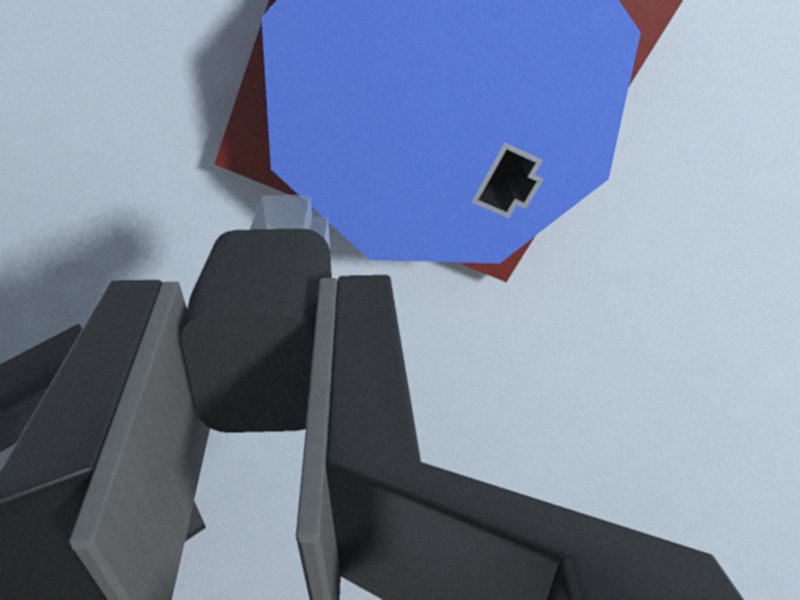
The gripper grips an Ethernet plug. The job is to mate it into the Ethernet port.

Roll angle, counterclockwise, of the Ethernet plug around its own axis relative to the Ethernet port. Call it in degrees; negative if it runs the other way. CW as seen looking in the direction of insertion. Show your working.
Across its tip, its midline runs from (259, 233) to (321, 231)
Matched to the Ethernet port, that would run from (260, 220) to (319, 243)
So it's rolled about 25° counterclockwise
Answer: 25
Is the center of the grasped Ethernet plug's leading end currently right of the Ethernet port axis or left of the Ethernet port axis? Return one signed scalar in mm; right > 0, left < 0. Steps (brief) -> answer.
Tip at (290, 232), Ethernet port at (506, 181)
Gap along the axis ≈ 39.5 mm
Pushed straight in, it lands at (313, 142)
Its miss has a component of 187.1 px left
Scale that way ≈ 5.1 px/mm
Offset = 187.1 / 5.1 = 36.7 mm
Answer: -36.7
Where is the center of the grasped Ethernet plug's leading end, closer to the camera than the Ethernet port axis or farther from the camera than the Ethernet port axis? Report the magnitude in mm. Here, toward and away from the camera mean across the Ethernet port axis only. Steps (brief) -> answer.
Tip at (290, 232), Ethernet port at (506, 181)
Gap along the axis ≈ 39.5 mm
Pushed straight in, it lands at (313, 142)
Its miss has a component of 62.9 px closer to the camera
Scale that way ≈ 4.87 px/mm
Offset = 62.9 / 4.87 = 12.9 mm
Answer: Closer, 12.9 mm
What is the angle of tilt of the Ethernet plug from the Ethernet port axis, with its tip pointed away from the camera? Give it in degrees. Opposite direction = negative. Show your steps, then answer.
If it were straight, the Ethernet plug would be seen about 27° from end-on
It's seen about 27° from end-on
Its rear end leans 27 - 27 = 0°
Answer: 0
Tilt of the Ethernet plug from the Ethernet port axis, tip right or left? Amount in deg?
0°
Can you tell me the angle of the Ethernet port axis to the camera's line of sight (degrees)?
24°
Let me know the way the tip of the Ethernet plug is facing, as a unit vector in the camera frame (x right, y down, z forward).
[-0.03, -0.53, 0.85]
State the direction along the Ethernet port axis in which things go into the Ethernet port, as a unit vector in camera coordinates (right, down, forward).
[-0.03, -0.53, 0.85]
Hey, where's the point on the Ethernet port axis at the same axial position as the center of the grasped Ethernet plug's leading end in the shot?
(548, 280)
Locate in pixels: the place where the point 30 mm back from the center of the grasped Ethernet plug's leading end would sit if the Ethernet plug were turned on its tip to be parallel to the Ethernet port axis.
(258, 358)
